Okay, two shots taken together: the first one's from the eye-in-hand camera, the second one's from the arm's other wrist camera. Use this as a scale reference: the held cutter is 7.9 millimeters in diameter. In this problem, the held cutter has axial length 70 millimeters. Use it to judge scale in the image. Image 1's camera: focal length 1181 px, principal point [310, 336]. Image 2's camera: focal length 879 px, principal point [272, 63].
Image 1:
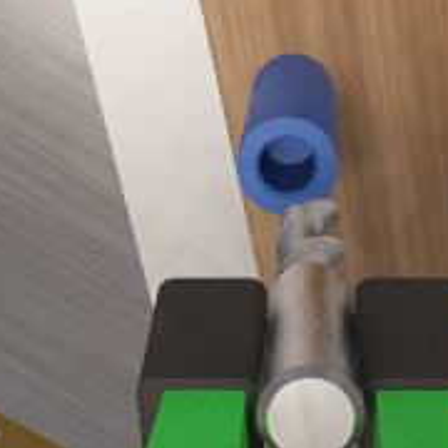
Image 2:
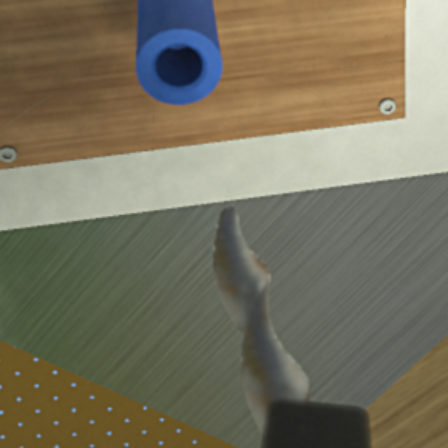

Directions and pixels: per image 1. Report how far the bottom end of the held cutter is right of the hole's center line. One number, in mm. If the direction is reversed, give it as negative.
4

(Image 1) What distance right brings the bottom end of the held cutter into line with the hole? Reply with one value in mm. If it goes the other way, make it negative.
-4

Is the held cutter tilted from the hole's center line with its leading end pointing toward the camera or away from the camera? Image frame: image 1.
Away

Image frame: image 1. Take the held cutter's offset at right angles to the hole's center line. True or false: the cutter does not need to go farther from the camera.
False
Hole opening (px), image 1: [286, 167]
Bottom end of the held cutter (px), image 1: [310, 216]
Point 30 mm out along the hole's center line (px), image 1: [281, 227]
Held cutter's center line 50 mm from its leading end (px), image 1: [310, 334]
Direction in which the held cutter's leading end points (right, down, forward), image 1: [0.00, -0.31, 0.95]
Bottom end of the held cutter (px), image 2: [227, 226]
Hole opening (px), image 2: [179, 67]
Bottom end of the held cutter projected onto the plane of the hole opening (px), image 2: [210, 87]
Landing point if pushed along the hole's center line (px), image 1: [312, 128]

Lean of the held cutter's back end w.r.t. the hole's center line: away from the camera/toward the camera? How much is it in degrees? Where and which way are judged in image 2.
Away, 1°

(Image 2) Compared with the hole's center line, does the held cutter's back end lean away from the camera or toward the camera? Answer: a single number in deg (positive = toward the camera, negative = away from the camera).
-1
